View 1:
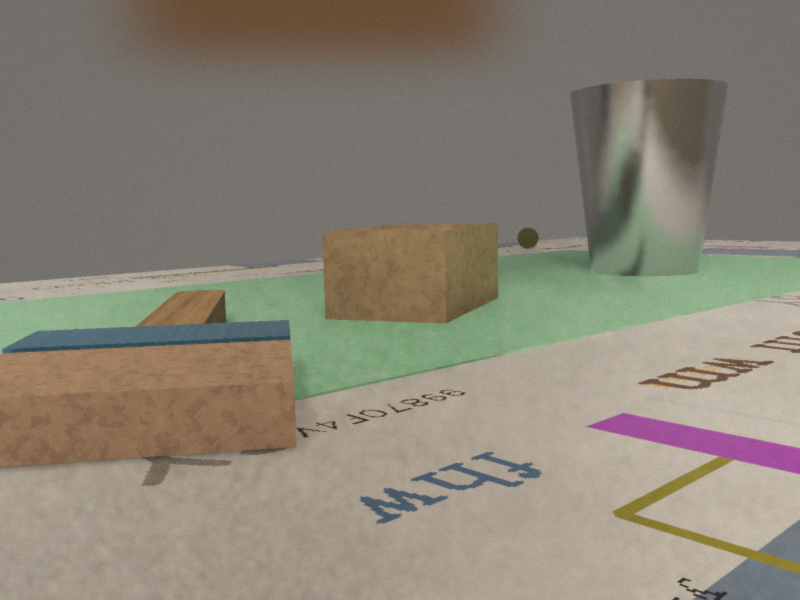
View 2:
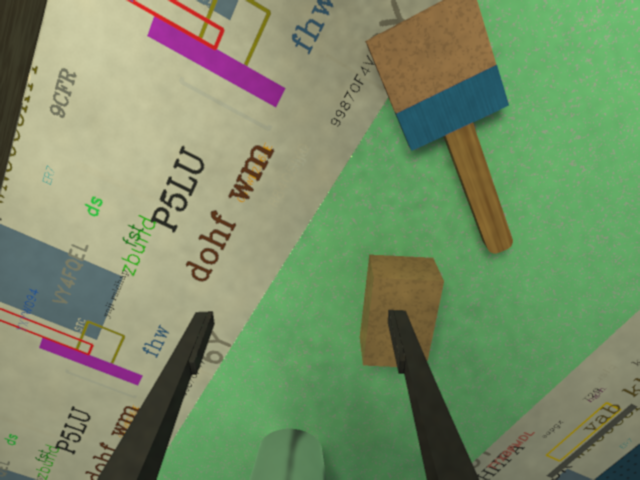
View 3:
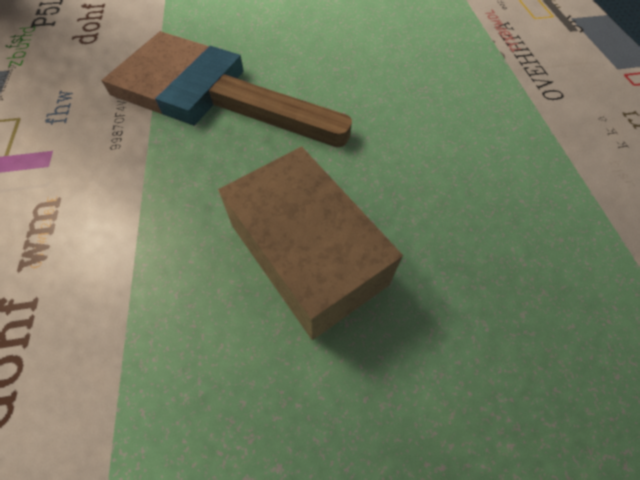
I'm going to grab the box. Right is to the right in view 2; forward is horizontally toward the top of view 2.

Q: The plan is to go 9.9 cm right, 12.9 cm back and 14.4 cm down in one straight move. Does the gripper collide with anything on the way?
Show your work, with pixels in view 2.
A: Path of the gripper's tip: [300, 316] to [430, 340]
Height above the table: 14.3 cm to -0.1 cm
After 17.0 cm, a finger hits the box at [365, 344].
Answer: Yes.
